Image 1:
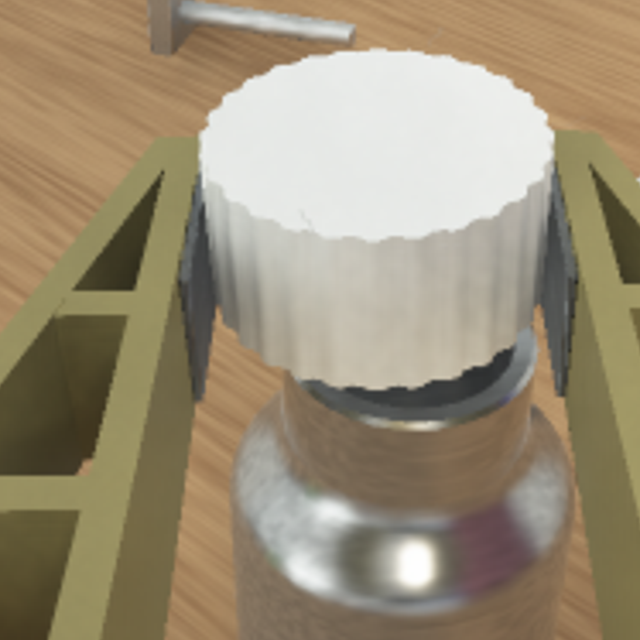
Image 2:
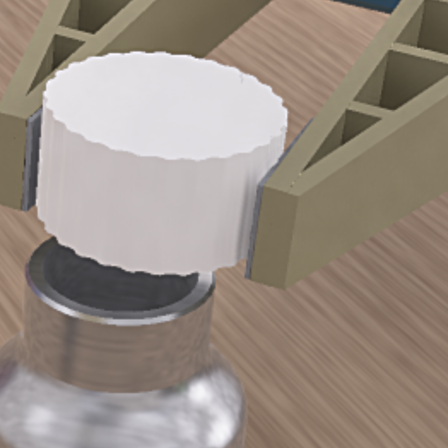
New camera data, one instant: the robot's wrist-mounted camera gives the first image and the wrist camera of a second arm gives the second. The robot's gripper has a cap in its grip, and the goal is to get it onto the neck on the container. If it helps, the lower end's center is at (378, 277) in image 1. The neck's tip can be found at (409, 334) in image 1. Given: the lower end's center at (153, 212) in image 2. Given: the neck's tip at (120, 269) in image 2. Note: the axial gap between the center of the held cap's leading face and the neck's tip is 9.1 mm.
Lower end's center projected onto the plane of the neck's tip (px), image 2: (149, 269)
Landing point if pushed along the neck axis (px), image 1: (375, 346)
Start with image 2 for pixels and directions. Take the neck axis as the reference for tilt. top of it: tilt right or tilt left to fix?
left
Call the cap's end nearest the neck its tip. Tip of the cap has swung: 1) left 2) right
1
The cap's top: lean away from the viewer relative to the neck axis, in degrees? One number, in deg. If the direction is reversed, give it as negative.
-1
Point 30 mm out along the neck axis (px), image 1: (422, 84)
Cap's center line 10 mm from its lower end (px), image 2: (160, 147)
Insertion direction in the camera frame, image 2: [-0.04, 0.88, 0.47]
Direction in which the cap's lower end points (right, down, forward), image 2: [-0.07, 0.87, 0.48]
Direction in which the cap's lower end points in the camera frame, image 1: [0.02, 0.80, 0.59]
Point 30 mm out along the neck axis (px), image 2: (133, 71)
